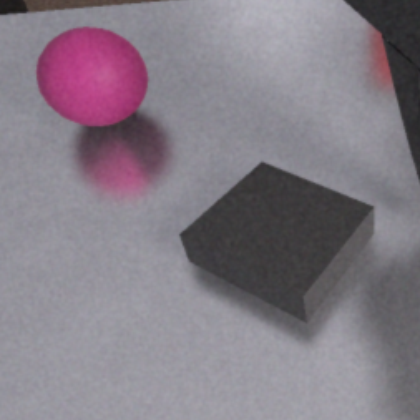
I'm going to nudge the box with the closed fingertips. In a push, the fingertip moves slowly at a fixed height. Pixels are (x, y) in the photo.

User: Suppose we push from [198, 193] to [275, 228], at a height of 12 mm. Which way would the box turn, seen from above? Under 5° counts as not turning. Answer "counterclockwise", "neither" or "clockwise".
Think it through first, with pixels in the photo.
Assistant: In the photo, it goes mostly right.
The center of mass is at [282, 233].
The push's line passes through the center of mass.
Pushing right, through the center of mass, slides it with almost no turn.
Answer: neither
